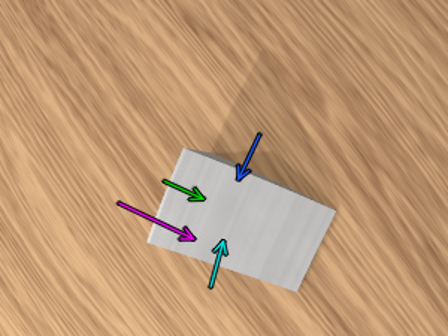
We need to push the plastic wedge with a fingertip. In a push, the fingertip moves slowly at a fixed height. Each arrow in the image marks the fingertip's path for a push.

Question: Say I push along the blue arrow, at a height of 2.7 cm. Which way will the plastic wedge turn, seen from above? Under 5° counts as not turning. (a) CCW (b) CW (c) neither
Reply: c
